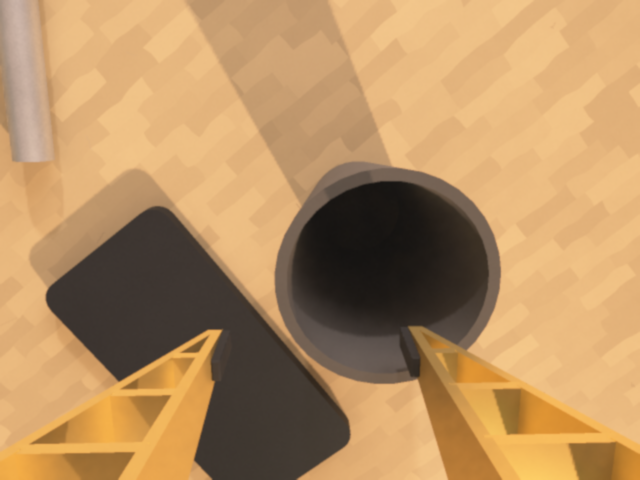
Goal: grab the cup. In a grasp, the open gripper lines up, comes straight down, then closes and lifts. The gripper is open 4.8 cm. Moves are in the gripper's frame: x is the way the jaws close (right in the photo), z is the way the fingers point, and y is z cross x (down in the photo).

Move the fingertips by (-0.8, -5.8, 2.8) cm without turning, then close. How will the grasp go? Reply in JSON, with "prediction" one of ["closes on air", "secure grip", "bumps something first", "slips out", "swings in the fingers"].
{"prediction": "closes on air"}
